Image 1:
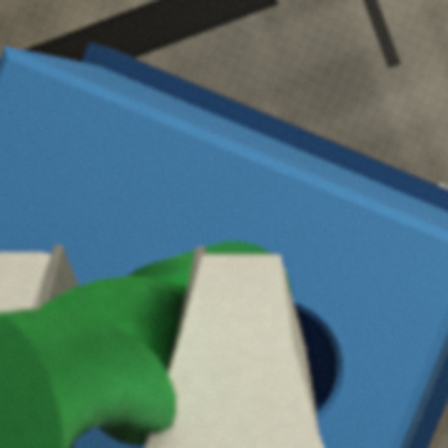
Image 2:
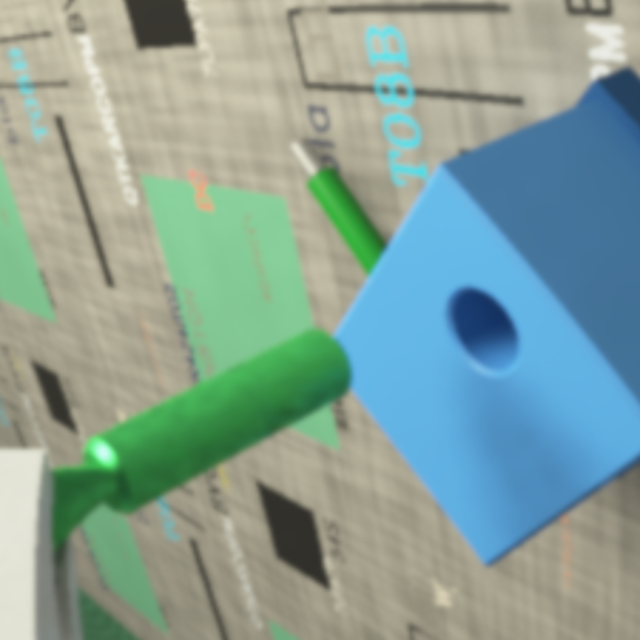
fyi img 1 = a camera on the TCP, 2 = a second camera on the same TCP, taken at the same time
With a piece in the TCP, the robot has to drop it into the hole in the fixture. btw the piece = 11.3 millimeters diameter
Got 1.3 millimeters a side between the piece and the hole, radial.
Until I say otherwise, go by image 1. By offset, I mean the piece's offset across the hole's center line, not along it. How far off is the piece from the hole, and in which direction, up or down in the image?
9.7 mm up
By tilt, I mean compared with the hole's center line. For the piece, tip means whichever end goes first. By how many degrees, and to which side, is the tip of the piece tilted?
3° to the left
